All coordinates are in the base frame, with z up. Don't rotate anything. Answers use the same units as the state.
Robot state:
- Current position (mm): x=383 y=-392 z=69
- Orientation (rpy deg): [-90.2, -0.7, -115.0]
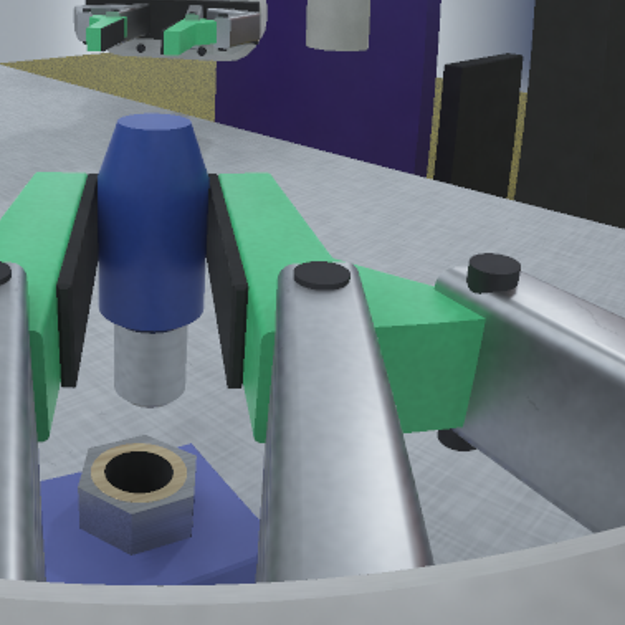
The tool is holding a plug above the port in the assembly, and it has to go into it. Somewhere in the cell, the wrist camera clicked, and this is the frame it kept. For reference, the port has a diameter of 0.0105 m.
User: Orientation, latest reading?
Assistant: [-90.2, -0.7, -115.0]

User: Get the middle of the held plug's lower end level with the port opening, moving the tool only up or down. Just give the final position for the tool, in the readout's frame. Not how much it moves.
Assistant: x=383 y=-392 z=52
